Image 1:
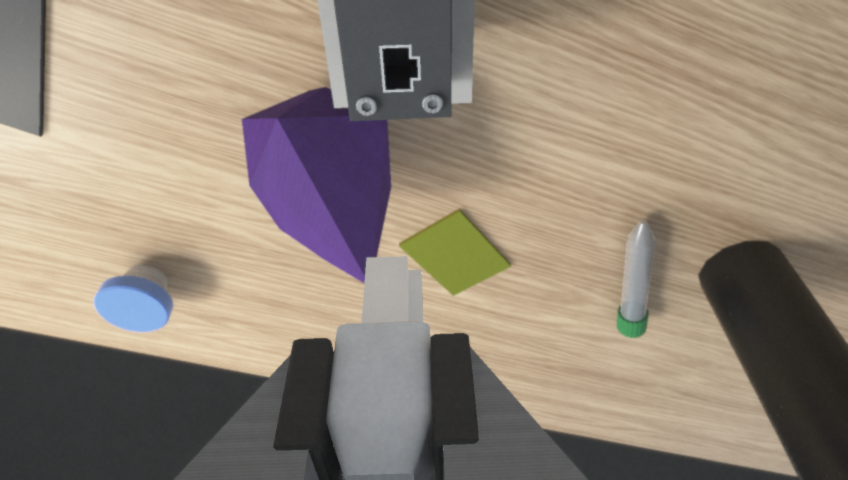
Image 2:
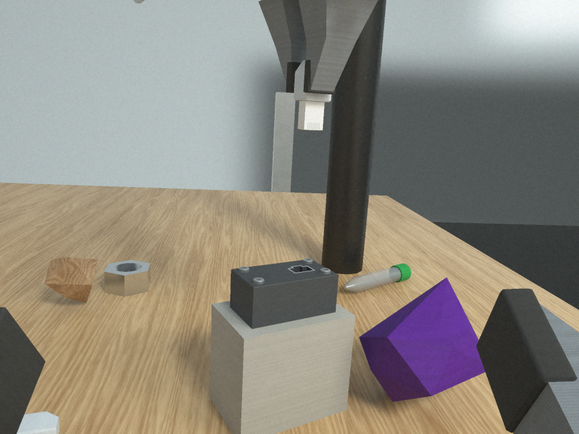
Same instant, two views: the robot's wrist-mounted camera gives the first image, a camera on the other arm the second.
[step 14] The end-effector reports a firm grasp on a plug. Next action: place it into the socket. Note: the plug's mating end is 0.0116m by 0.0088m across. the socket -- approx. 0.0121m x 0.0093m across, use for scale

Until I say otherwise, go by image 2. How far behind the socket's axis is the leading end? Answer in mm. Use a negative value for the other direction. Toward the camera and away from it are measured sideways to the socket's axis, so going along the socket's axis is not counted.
0.0

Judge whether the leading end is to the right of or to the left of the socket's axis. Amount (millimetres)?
0.0 mm

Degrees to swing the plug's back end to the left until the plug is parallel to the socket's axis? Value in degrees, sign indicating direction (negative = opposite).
0
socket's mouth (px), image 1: (396, 69)
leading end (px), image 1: (389, 280)
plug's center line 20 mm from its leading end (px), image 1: (386, 383)
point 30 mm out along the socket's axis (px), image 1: (394, 126)
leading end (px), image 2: (310, 129)
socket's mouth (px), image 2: (301, 269)
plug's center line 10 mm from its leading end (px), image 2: (311, 110)
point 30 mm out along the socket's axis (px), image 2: (304, 218)
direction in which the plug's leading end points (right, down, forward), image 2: [-0.06, 0.97, 0.22]
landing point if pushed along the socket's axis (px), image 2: (301, 269)
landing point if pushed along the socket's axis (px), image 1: (396, 69)
